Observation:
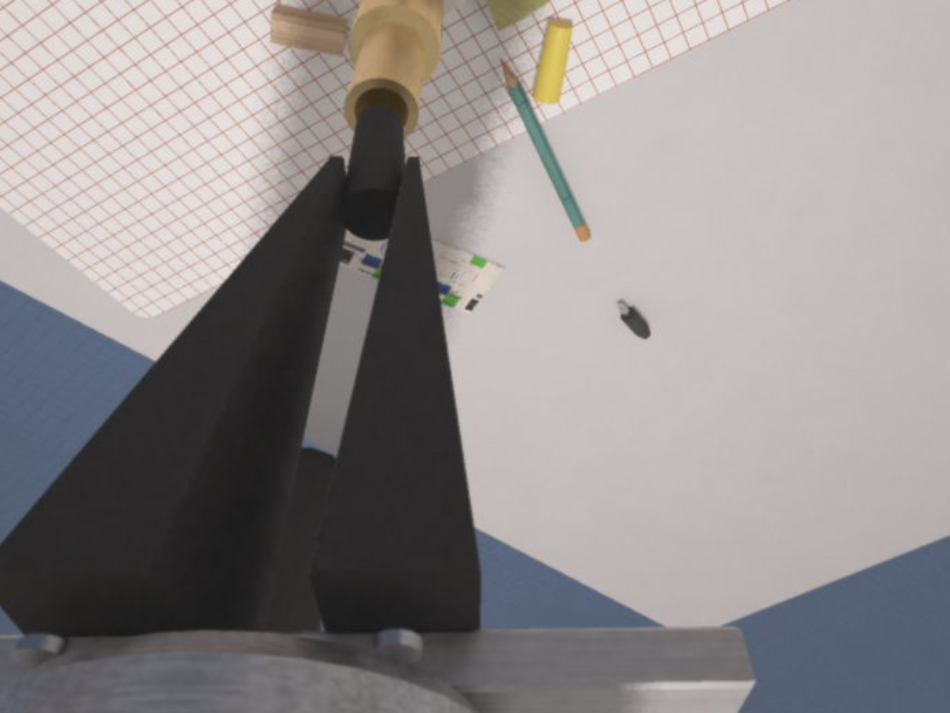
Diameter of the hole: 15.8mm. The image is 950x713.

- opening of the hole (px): (381, 112)
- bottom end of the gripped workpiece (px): (379, 126)
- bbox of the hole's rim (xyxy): [354, 87, 408, 135]
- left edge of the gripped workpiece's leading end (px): (356, 122)
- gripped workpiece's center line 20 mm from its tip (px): (377, 165)
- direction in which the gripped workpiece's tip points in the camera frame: [-0.11, -0.59, 0.80]
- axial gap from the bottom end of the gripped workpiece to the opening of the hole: 6.6 mm
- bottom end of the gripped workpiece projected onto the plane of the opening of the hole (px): (381, 115)
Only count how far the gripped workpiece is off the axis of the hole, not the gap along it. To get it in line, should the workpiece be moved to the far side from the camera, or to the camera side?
To the camera side, 1.0 mm.
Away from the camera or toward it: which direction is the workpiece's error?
Away from the camera.
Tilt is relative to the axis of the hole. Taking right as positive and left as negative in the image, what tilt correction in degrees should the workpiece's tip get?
4°
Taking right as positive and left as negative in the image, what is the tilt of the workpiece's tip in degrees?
-4°
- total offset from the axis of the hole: 1.1 mm
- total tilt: 4 deg
